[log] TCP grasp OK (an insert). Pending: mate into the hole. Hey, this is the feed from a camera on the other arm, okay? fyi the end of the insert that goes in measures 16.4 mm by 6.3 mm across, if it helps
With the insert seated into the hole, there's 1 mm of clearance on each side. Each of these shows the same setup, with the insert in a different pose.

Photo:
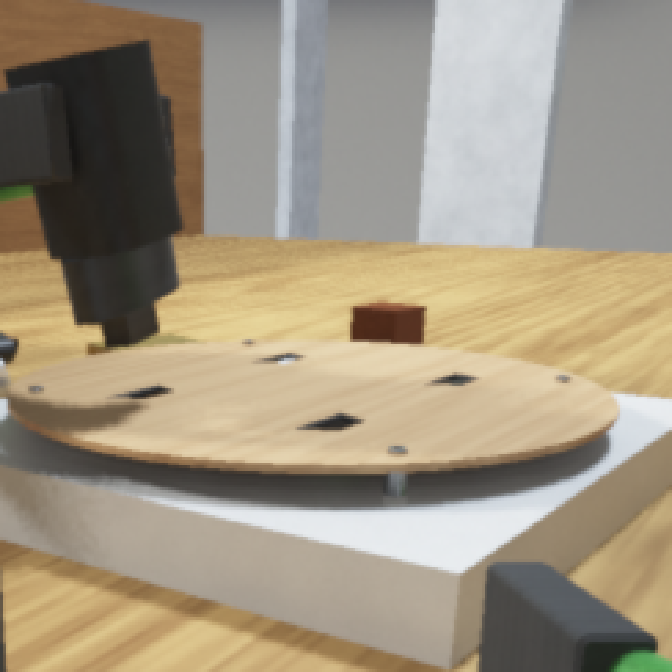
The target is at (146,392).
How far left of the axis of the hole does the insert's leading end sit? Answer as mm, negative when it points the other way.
2
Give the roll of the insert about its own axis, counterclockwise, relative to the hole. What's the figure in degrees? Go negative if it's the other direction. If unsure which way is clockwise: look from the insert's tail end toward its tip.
-1
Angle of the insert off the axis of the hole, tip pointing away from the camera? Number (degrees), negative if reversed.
5
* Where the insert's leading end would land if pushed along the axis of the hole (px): (139,405)

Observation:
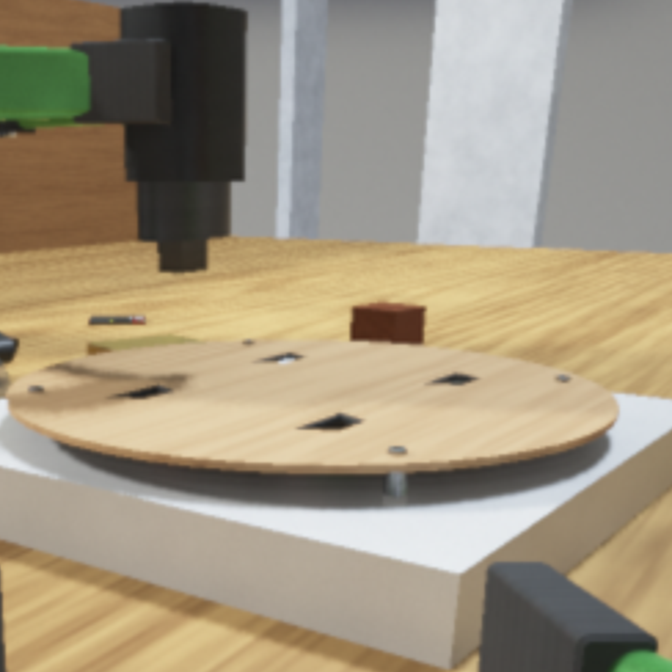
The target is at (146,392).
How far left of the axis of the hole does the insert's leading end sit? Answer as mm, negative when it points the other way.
-11
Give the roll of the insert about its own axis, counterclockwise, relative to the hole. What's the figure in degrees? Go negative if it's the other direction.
-1
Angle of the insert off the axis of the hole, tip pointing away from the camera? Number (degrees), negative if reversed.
0
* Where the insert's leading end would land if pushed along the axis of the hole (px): (187,375)

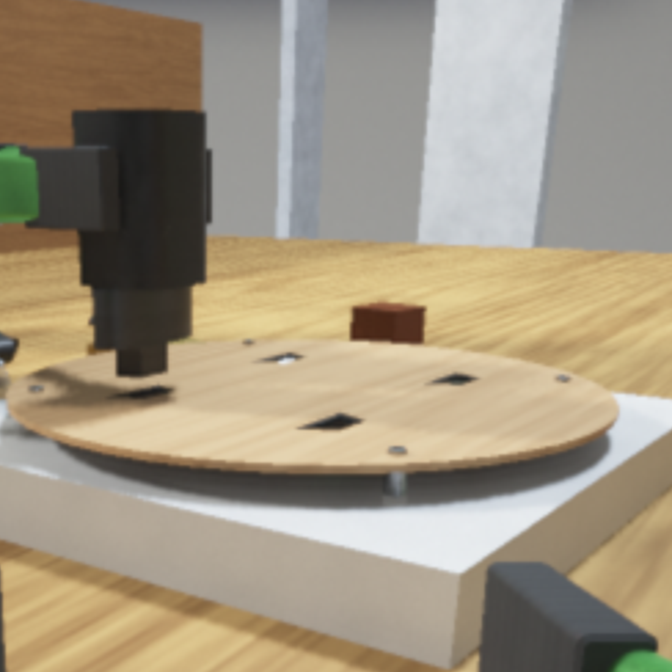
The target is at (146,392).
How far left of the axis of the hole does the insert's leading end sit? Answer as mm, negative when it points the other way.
0
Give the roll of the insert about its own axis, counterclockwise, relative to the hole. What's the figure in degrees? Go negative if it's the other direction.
0
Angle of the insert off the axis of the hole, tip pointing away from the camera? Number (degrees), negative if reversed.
0
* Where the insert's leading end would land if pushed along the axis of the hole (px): (146,392)

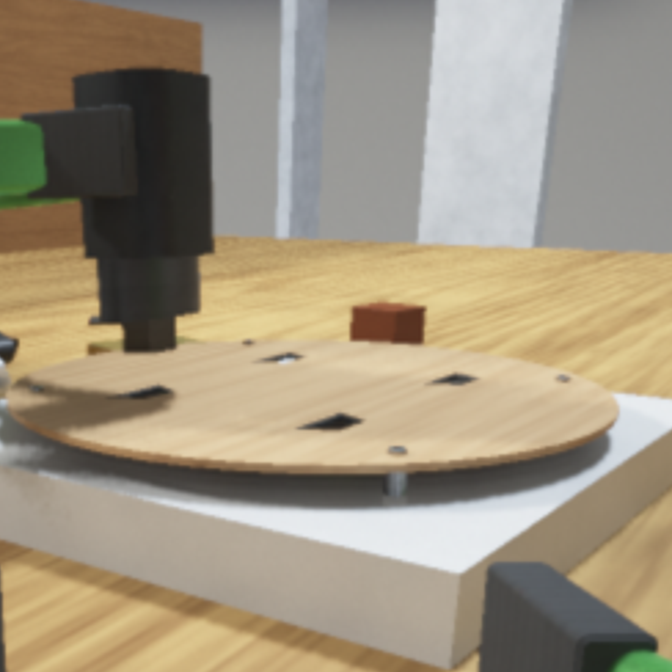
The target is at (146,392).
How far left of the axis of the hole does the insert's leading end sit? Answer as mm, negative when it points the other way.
-2
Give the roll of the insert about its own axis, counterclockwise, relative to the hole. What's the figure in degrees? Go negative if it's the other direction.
0
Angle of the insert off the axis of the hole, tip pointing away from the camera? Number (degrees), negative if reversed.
-3
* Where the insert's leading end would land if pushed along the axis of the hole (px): (155,398)

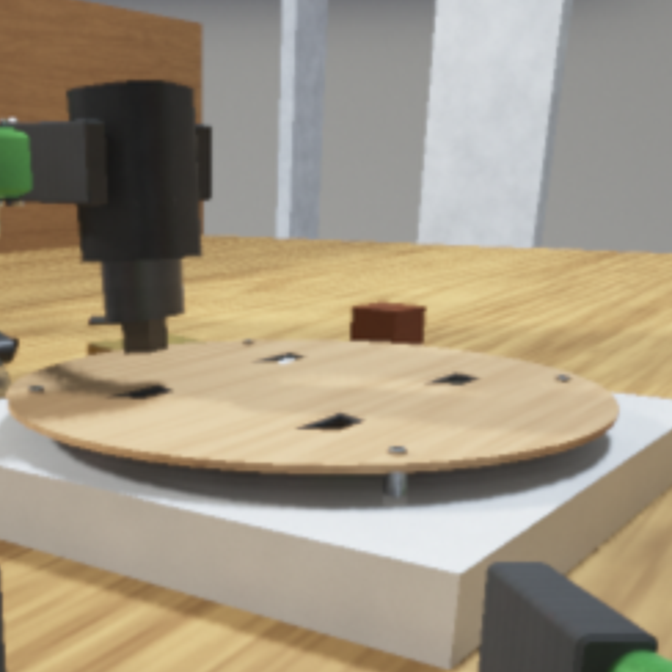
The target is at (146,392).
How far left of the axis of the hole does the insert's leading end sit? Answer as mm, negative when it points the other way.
-1
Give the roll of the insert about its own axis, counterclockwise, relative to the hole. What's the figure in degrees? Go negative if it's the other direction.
13
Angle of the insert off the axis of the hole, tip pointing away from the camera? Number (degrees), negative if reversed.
-5
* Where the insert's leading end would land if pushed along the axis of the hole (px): (149,389)

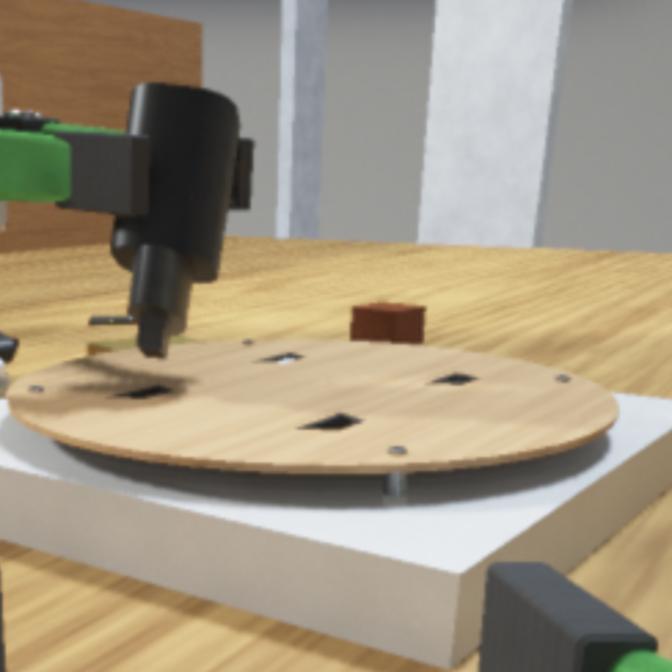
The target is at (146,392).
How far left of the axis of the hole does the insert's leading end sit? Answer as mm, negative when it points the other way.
-2
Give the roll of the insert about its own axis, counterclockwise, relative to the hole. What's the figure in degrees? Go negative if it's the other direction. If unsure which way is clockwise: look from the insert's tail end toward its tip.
30
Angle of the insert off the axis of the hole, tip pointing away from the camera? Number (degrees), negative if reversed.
-19
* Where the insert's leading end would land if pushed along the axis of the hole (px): (153,392)

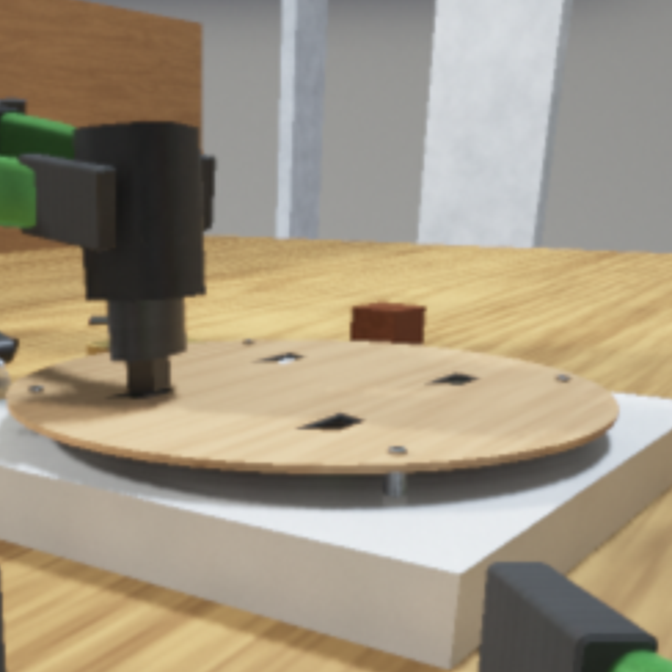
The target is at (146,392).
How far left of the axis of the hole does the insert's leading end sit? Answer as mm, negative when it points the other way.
-1
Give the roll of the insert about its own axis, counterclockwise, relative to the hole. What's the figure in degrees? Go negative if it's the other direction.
15
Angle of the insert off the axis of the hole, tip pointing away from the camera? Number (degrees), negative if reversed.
-5
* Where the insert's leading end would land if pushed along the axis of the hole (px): (152,394)
